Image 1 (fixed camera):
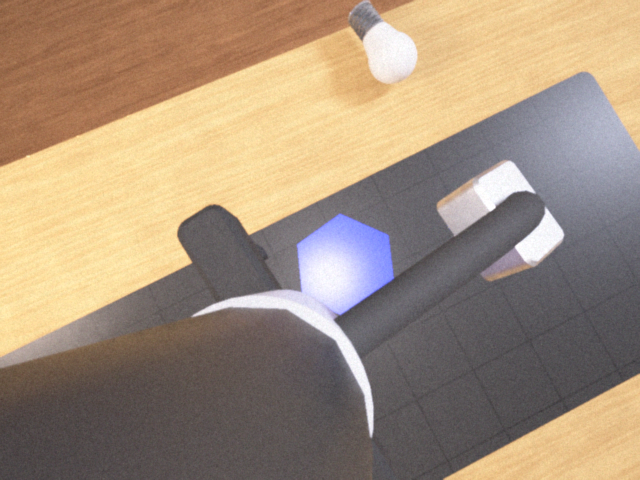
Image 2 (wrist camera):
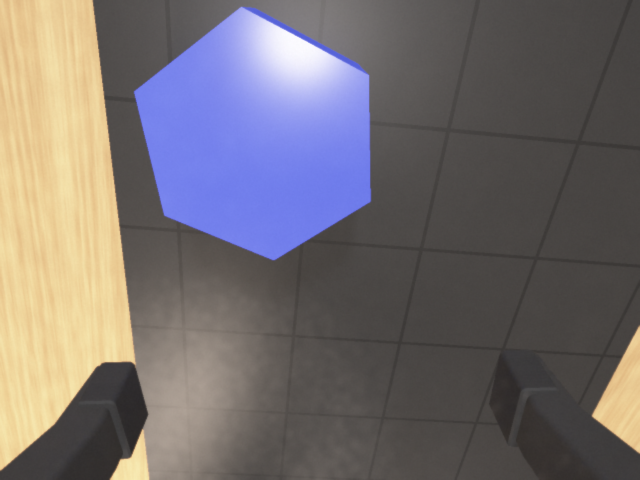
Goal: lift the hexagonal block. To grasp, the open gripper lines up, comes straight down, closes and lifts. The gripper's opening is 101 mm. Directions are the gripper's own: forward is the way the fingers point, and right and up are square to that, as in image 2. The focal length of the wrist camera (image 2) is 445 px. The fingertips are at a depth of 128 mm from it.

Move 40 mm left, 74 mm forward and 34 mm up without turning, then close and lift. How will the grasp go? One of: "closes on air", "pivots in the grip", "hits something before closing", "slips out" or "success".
hits something before closing
